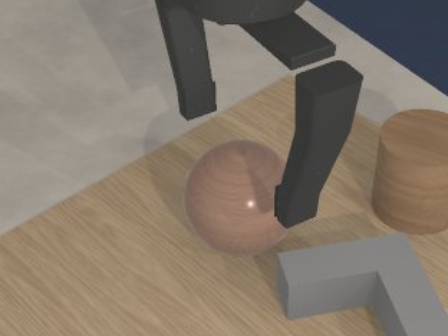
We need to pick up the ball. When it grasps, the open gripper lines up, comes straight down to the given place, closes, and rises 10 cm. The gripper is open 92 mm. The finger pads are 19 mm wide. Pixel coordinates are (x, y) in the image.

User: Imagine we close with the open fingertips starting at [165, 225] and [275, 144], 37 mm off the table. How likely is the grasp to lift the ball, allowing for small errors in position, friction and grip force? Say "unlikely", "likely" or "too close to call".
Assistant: likely
